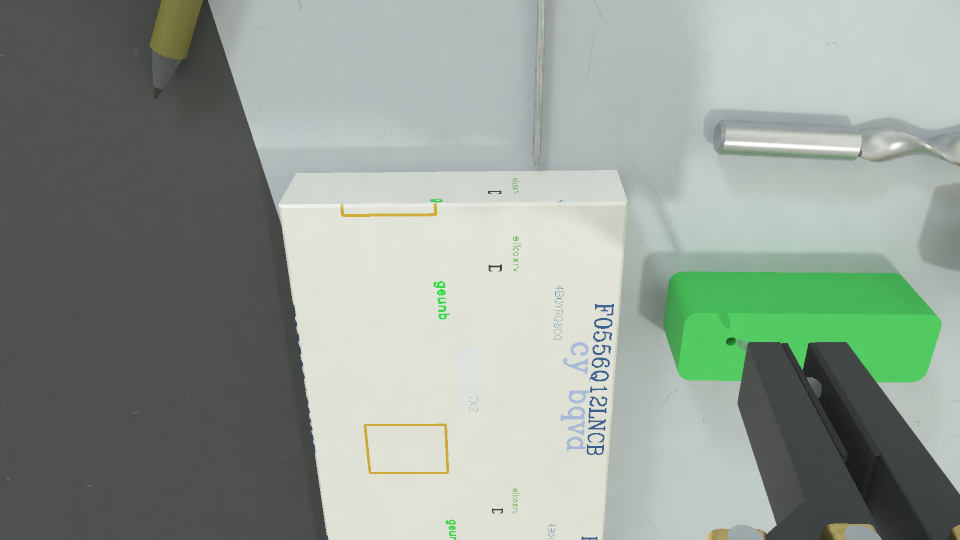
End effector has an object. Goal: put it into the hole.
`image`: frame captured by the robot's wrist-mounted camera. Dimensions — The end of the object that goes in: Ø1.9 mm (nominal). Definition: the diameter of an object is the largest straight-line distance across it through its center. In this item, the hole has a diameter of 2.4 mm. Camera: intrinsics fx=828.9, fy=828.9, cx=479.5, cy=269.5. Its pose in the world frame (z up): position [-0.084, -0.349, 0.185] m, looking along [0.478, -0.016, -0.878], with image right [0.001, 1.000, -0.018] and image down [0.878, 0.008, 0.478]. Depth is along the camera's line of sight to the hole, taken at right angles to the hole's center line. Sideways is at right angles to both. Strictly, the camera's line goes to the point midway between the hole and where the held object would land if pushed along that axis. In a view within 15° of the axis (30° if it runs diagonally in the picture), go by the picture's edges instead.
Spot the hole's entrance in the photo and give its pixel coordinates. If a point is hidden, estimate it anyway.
(731, 341)
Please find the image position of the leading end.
(737, 340)
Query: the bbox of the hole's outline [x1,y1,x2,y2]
[725, 337, 736, 345]
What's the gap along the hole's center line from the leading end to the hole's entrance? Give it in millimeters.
3.3 mm
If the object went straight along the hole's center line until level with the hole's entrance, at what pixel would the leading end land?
(733, 332)
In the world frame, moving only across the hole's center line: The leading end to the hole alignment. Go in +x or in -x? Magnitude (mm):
+x, 2.4 mm
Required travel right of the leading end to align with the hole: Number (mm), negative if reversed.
-1.3
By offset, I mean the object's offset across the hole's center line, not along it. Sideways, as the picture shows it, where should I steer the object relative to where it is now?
Further left
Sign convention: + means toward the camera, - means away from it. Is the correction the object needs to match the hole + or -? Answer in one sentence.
The correction is -.
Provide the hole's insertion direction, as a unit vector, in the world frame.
[0.00, 0.00, -1.00]
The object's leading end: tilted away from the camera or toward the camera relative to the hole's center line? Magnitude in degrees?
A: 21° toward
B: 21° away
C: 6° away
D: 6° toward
B
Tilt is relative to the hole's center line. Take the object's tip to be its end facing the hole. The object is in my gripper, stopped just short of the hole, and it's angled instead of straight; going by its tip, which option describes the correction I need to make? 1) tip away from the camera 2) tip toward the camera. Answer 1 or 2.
2
